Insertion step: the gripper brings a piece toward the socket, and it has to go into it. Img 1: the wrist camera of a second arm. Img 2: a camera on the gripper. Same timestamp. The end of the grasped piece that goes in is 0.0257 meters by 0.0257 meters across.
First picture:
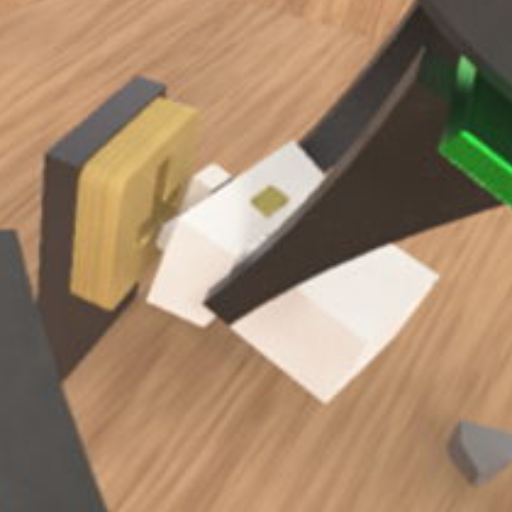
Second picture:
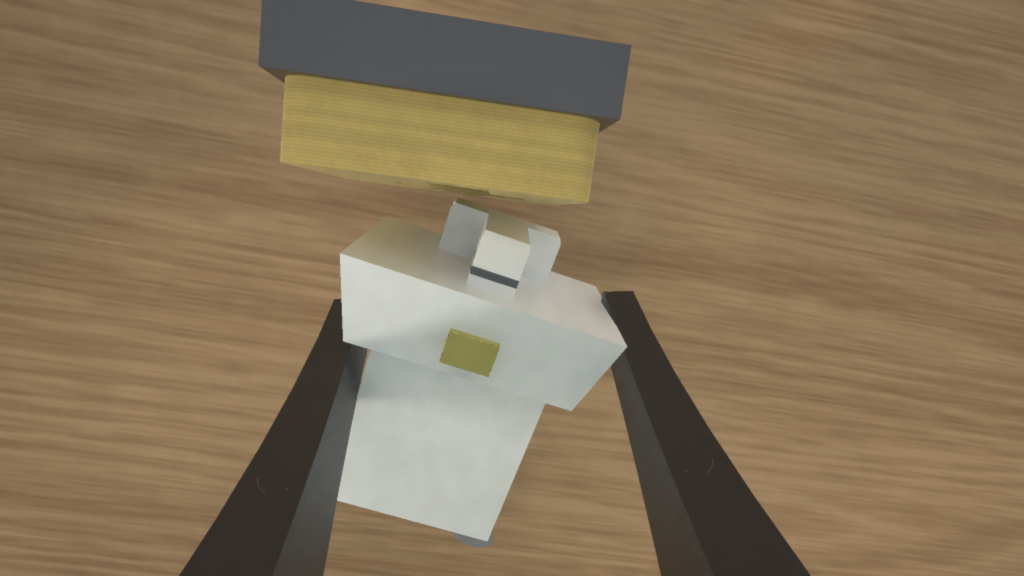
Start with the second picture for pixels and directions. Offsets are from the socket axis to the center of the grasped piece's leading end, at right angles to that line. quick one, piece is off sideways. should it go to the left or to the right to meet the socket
to the left

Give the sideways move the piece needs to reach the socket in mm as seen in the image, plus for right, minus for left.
-10.2 mm

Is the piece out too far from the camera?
Yes

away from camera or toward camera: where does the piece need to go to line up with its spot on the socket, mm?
toward camera, 5.3 mm

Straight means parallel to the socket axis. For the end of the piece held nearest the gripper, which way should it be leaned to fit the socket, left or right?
right

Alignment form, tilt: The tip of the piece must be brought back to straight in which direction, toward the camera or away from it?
The tip must be brought back 10° away from the camera.

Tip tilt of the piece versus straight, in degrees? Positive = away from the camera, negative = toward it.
-10°
